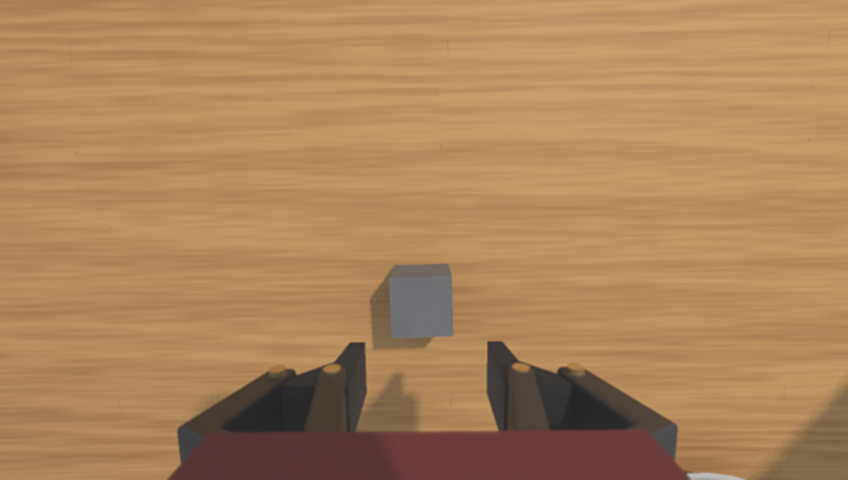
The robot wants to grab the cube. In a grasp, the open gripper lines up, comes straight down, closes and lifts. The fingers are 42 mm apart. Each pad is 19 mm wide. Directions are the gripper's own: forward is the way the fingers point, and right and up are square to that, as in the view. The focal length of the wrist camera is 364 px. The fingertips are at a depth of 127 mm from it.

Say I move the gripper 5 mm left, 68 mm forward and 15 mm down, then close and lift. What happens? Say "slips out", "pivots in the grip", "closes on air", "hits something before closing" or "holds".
holds
